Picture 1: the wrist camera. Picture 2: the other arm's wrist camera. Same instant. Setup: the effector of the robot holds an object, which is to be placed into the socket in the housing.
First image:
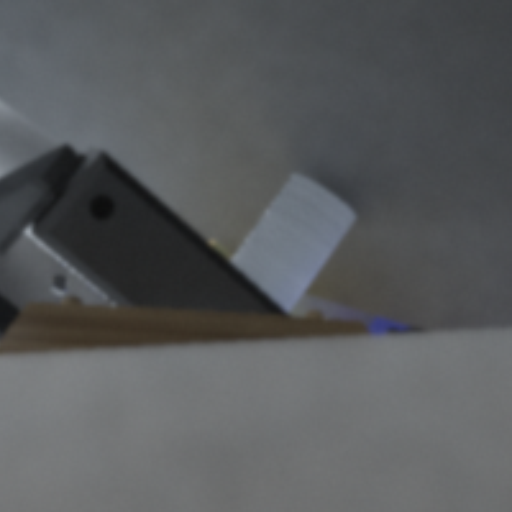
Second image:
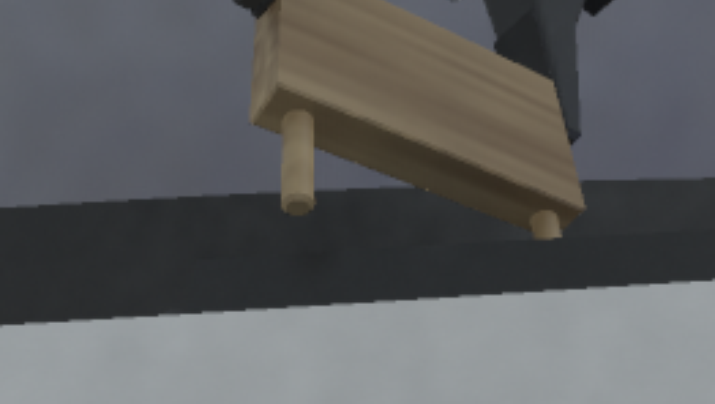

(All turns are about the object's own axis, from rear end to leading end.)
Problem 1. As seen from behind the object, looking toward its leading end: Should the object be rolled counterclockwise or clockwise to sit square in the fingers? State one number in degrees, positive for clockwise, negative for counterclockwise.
-7
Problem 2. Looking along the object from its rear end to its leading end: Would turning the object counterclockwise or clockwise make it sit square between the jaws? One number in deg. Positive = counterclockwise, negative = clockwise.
7
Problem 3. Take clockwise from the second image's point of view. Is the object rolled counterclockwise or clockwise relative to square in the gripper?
counterclockwise
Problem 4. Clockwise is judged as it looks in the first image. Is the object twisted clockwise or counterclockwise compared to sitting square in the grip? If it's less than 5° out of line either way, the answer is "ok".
clockwise
